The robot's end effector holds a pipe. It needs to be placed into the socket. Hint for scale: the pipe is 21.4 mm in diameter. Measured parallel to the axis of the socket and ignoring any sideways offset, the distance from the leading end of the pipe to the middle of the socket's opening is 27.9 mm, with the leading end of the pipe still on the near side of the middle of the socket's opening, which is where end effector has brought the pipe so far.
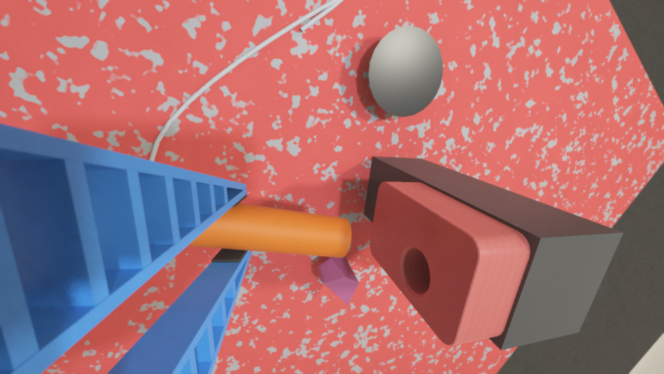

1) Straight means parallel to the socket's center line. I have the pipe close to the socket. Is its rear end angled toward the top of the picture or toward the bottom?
Top
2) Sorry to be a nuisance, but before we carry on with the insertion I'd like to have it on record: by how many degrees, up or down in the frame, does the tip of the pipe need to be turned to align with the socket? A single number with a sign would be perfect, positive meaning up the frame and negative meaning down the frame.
+8°
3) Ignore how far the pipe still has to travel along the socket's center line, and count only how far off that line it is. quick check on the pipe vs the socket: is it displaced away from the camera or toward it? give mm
away from the camera, 21.7 mm
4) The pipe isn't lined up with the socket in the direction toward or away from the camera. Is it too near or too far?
Too far
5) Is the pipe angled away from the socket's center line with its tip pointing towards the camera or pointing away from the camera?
Away
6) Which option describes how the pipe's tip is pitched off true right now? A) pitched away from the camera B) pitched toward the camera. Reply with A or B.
A
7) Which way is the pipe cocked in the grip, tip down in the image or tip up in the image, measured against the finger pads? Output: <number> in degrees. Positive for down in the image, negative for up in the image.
14
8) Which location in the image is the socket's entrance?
x=414, y=270
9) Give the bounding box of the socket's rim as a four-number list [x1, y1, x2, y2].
[401, 248, 428, 294]
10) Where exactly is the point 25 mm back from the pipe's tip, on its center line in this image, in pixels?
x=298, y=232
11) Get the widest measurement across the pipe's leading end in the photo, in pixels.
40 px
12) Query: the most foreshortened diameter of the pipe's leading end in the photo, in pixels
17 px
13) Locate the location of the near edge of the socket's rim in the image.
x=427, y=271
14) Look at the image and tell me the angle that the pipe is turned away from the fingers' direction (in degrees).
70 degrees
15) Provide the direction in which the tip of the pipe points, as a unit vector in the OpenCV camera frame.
[0.91, 0.17, 0.38]
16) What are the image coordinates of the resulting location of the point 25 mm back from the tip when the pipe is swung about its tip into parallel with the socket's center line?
x=296, y=239
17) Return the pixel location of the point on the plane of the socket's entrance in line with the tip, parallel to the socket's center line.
x=387, y=235
